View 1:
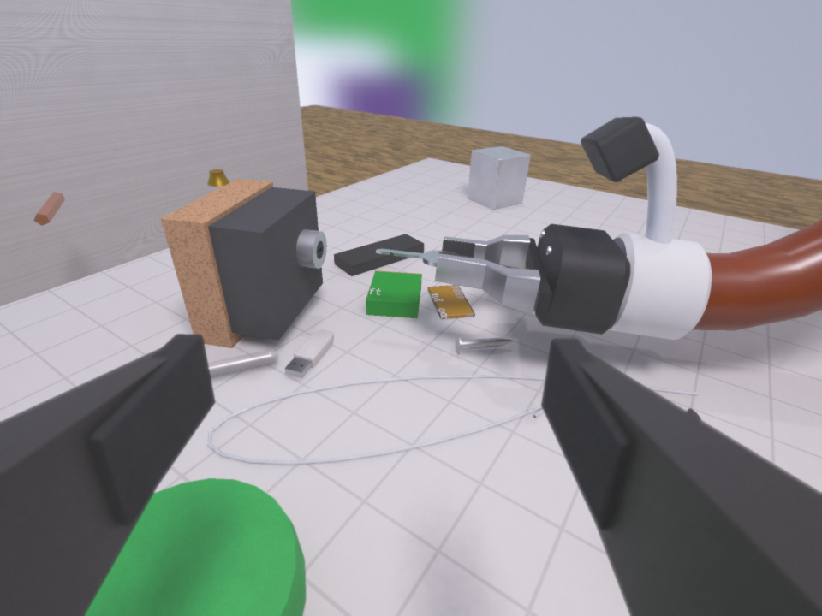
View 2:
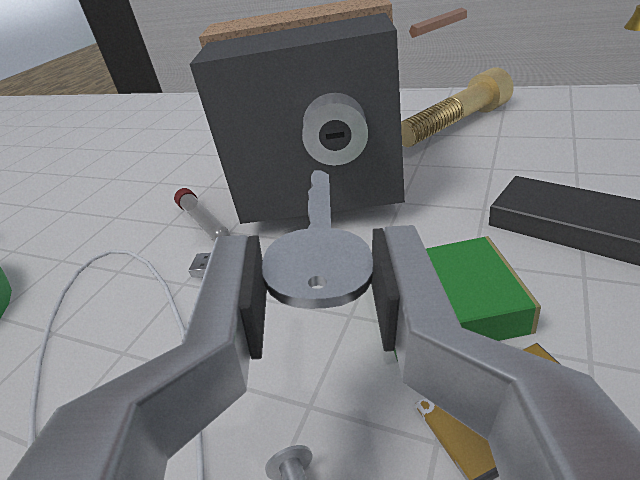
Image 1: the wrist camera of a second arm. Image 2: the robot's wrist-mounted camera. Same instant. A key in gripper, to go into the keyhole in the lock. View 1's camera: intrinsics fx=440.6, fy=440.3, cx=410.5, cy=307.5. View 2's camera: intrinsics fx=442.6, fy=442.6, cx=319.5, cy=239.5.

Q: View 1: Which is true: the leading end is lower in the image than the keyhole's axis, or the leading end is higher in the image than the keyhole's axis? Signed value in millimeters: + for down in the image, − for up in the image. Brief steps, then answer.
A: Leading end at (376, 251), keyhole at (320, 250)
Gap along the axis ≈ 41.5 mm
Pushed straight in, it lands at (316, 243)
Its miss has a component of 5.6 px up in the image
Scale that way ≈ 1.49 px/mm
Offset = 5.6 / 1.49 = 3.8 mm
So: -3.8

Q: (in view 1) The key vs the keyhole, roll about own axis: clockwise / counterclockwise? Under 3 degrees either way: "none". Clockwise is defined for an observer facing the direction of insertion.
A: Clockwise

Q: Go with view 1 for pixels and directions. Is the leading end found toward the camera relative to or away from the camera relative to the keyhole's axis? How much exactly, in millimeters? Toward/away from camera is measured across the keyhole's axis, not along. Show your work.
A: View 1: leading end at (376, 251), keyhole at (320, 250)
View 2: leading end at (317, 173), keyhole at (335, 135)
Let g be the gap along the axis, d the offset away from view 1's camera, and s the offset downward in view 1
s ≈ -3.8 mm
In view 1 it looks 35.7 mm out along the axis: 0.93 g + 0.36 d = 35.7
In view 2 it looks -6.1 mm across the axis (right is positive): 0.92 d - 0.39 s = -6.1
Solving: g = 41.6 mm, d = -8.2 mm
So: Toward, 8.2 mm

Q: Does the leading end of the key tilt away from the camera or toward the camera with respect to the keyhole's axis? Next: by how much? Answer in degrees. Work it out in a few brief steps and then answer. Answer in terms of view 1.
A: If it were straight, the key would be seen about 76° from end-on
It's seen about 76° from end-on
Its rear end leans 76 - 76 = 0°
So: 0 degrees

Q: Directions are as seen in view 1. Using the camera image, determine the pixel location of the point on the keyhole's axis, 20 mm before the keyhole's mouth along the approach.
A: (348, 253)

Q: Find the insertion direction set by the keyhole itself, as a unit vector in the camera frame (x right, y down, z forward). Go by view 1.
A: [-0.98, -0.13, 0.15]

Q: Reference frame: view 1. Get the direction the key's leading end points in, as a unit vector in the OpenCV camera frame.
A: [-0.98, -0.13, 0.15]

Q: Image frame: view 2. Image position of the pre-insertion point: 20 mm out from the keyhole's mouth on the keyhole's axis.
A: (336, 159)

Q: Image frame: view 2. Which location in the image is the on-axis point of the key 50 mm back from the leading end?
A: (317, 285)

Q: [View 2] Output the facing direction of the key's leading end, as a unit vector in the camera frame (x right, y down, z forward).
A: [0.00, -0.60, 0.80]

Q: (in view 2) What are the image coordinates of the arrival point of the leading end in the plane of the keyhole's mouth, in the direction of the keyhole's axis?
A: (317, 120)
